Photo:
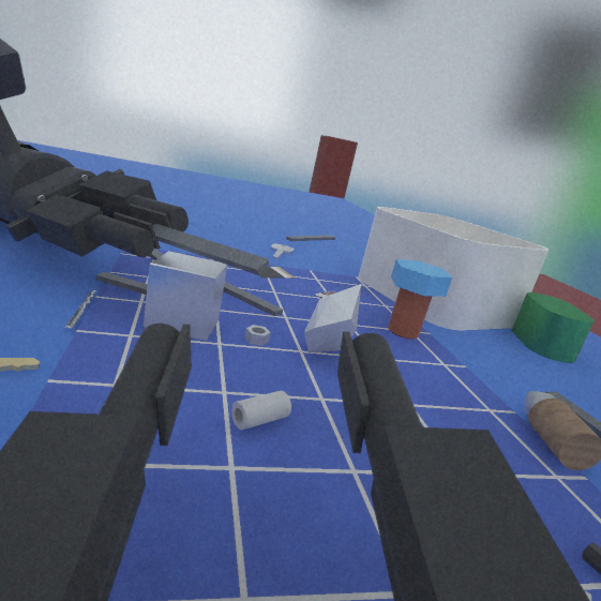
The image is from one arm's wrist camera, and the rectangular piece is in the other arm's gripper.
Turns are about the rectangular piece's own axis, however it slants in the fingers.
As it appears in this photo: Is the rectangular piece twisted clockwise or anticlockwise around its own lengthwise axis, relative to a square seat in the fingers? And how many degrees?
4° anticlockwise

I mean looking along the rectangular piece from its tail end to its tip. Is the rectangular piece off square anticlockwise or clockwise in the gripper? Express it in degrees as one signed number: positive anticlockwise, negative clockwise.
-4
